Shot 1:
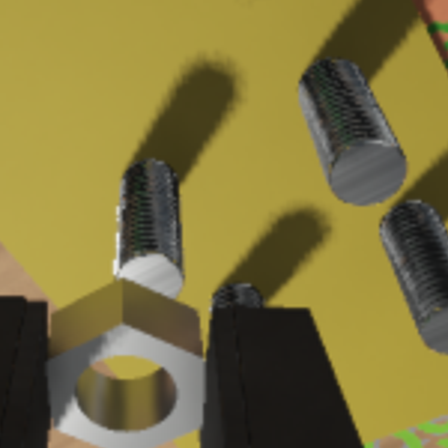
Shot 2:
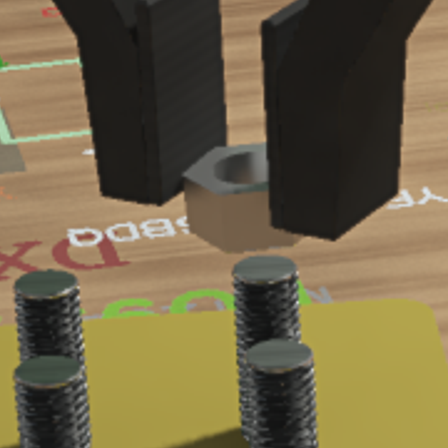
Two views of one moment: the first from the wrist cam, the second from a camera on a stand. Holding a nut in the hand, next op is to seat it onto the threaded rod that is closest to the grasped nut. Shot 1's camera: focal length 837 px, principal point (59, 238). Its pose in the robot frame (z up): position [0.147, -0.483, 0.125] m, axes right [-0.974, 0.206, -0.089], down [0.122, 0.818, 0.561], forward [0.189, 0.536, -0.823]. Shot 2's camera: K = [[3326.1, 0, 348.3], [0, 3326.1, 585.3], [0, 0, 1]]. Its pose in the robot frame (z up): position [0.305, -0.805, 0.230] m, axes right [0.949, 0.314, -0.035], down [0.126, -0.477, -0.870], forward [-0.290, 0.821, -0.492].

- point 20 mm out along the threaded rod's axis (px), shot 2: (272, 220)
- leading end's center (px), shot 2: (257, 226)
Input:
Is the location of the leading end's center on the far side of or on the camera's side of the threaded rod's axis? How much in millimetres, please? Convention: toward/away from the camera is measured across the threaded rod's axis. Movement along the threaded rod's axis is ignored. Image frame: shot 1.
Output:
8.9 mm to the camera's side
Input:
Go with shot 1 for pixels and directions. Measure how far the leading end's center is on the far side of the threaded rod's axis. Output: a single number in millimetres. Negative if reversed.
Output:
-8.9
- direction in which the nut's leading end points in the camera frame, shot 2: [0.08, 0.86, 0.51]
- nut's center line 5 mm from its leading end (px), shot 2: (253, 191)
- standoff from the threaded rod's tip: 23.3 mm
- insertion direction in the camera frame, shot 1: [0.09, -0.56, 0.82]
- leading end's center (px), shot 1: (125, 343)
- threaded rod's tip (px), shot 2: (279, 353)
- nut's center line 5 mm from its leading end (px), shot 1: (125, 372)
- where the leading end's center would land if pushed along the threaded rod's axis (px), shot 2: (265, 382)
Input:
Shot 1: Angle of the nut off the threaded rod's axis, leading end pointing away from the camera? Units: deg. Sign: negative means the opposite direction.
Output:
2
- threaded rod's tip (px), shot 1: (149, 282)
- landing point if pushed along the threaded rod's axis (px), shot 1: (129, 228)
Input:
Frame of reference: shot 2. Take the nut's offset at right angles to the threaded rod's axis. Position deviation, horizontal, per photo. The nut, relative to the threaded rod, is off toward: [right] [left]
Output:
Left
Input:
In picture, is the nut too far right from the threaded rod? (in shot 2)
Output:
No
